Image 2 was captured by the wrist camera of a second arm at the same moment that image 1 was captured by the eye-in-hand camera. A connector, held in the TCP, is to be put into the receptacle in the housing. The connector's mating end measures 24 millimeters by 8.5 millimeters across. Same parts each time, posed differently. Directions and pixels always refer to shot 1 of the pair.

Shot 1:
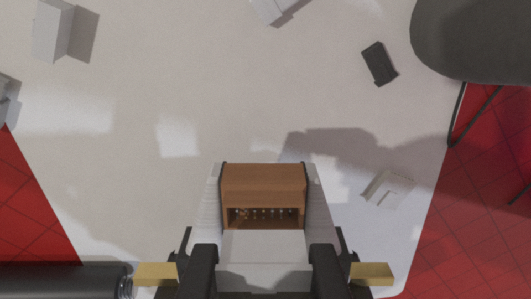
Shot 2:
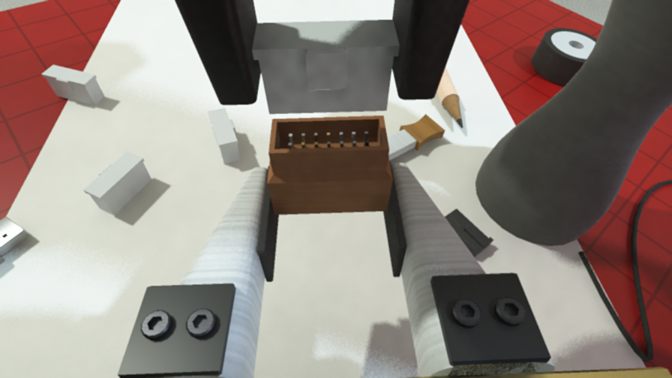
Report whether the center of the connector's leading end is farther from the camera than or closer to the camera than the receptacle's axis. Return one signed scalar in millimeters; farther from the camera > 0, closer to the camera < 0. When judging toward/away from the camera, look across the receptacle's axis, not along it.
0
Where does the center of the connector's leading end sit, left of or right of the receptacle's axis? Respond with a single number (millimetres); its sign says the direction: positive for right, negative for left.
0
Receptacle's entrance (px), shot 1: (263, 217)
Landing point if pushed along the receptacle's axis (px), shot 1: (263, 217)
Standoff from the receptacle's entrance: 9 mm

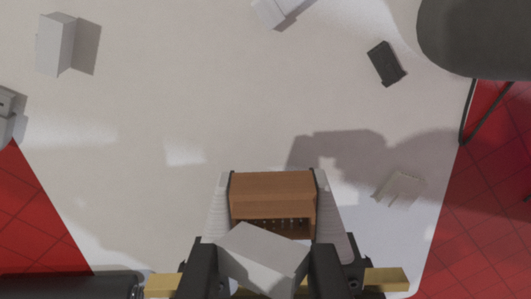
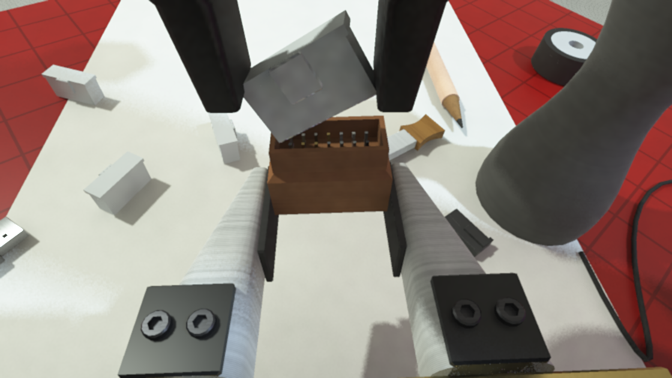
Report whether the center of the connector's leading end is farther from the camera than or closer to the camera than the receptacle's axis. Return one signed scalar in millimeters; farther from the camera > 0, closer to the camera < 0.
0
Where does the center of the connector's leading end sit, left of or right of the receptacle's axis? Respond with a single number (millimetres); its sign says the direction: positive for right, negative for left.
0
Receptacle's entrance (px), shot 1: (273, 228)
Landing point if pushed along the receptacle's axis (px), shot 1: (273, 228)
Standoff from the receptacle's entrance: 7 mm
